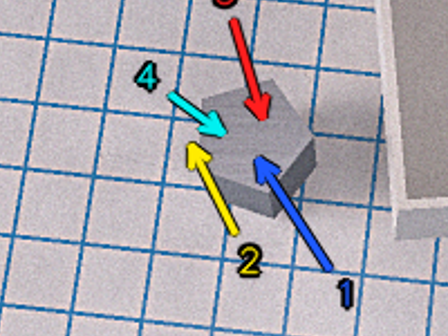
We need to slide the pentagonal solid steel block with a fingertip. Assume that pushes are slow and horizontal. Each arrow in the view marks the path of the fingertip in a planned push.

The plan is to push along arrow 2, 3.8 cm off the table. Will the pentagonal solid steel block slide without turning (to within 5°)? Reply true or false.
false

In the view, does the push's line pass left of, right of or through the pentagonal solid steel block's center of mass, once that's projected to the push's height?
Left of it

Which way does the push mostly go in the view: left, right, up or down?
up
